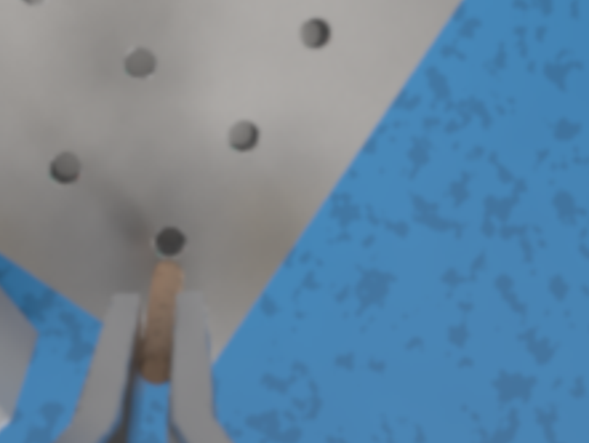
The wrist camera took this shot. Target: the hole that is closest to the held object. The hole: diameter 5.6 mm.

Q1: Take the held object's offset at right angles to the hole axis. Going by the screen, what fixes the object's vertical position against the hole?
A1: Bring it higher

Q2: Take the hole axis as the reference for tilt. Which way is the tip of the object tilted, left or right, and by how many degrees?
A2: Right, 4.9 degrees

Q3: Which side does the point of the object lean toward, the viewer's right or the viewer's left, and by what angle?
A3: The viewer's right, 4.9°

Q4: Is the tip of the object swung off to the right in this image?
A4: Yes.

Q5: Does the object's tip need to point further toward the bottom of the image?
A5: Yes

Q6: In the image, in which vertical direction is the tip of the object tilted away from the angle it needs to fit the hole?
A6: Up

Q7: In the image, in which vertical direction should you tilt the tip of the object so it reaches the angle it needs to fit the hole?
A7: Down
